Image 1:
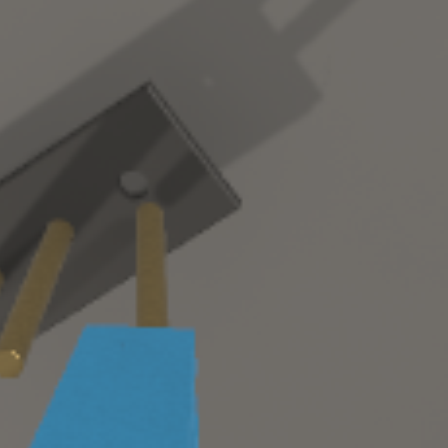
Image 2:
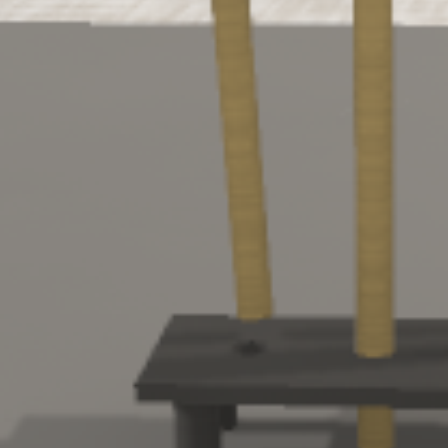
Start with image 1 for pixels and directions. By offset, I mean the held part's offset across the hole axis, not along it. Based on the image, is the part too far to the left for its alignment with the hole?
No

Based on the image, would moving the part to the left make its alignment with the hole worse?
No

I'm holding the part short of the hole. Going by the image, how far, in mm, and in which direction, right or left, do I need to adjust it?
3.4 mm, left

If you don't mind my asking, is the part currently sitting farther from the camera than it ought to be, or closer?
farther

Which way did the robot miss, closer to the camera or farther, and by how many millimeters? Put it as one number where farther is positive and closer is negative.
+2.6 mm

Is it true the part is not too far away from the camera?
No

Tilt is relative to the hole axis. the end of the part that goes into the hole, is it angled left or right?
left

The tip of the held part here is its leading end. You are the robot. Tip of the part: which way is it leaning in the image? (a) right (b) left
b
